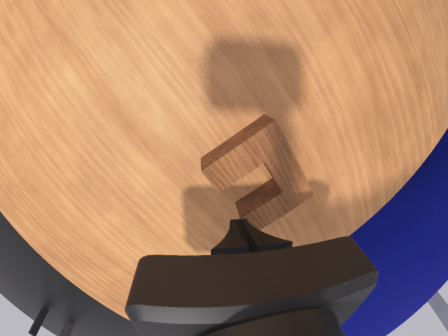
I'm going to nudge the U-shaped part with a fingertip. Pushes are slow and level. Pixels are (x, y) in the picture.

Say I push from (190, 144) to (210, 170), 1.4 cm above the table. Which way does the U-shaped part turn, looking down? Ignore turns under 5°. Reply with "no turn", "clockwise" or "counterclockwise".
counterclockwise
